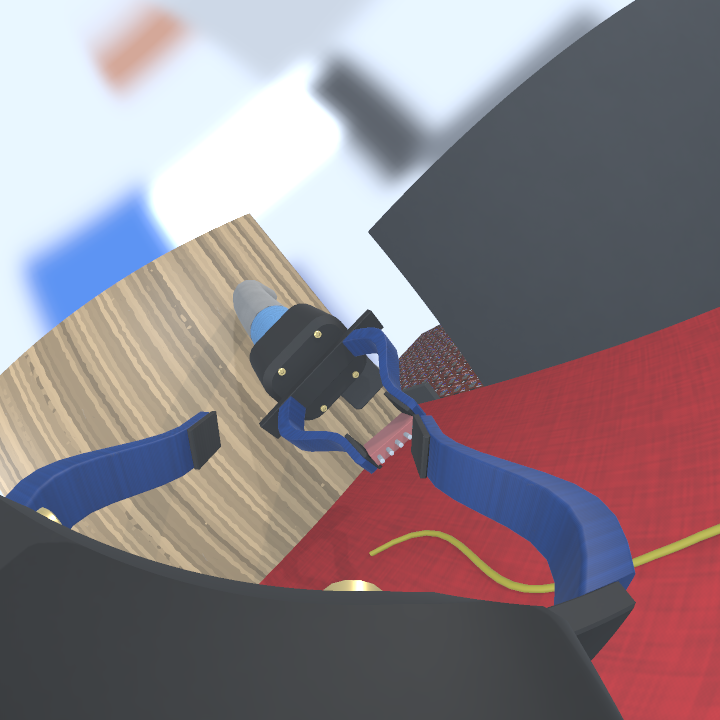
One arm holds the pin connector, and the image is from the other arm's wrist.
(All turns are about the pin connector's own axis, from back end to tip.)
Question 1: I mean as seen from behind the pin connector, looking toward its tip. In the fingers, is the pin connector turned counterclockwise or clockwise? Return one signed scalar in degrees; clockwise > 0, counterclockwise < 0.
-7
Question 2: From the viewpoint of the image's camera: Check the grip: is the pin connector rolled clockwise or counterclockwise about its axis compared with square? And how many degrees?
7° clockwise
